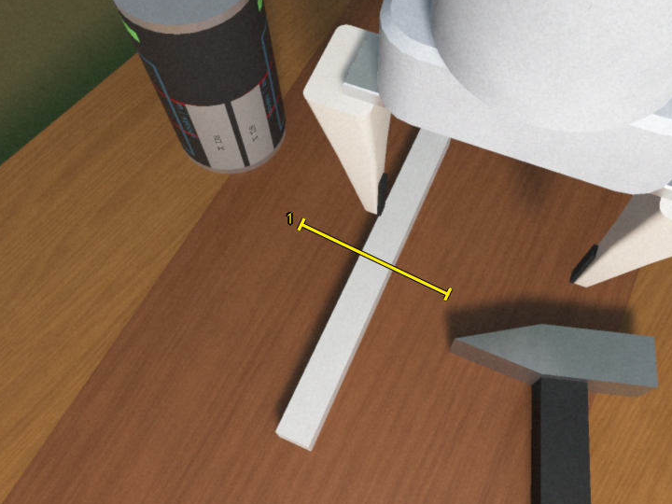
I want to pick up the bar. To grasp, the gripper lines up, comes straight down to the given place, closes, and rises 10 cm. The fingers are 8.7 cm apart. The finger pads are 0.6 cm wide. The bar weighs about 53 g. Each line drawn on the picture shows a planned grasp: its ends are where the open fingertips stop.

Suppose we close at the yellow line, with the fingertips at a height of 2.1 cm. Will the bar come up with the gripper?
No
